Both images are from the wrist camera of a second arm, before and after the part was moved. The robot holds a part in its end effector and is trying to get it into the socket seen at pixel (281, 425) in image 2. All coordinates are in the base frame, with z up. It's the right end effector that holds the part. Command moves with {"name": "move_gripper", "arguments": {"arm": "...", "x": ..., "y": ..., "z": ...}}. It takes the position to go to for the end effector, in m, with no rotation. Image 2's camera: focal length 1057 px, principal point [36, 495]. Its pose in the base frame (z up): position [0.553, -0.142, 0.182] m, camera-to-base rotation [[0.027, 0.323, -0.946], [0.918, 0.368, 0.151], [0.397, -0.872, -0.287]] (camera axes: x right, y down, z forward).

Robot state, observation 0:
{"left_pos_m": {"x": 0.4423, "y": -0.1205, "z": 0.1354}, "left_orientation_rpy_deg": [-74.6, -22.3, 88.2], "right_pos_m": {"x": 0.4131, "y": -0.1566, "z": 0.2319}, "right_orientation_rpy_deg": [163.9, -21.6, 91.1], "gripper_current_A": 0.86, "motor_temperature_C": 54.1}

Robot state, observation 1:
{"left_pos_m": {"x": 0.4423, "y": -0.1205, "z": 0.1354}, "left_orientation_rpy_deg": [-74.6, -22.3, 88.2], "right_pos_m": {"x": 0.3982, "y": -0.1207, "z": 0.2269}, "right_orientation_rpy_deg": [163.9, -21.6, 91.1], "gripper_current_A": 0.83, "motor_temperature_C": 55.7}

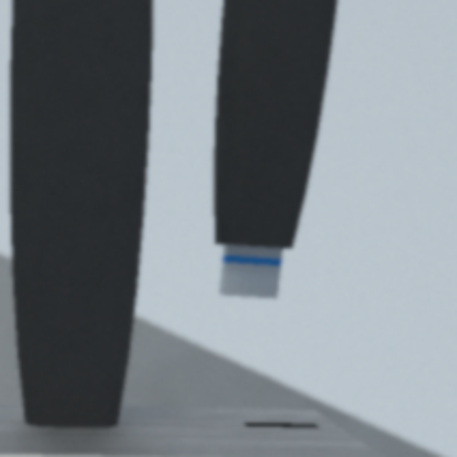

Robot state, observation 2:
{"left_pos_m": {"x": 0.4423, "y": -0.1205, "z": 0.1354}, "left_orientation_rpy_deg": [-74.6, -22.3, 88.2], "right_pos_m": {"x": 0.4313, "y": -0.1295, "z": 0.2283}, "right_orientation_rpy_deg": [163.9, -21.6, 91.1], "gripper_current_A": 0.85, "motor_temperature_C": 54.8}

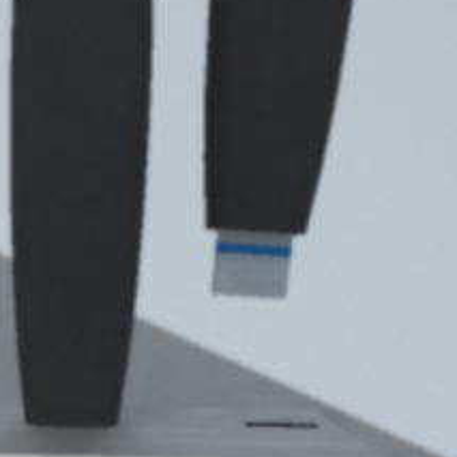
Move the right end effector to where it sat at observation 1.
{"name": "move_gripper", "arguments": {"arm": "right", "x": 0.3982, "y": -0.1207, "z": 0.2269}}

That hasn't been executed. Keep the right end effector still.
{"name": "move_gripper", "arguments": {"arm": "right", "x": 0.4313, "y": -0.1295, "z": 0.2283}}
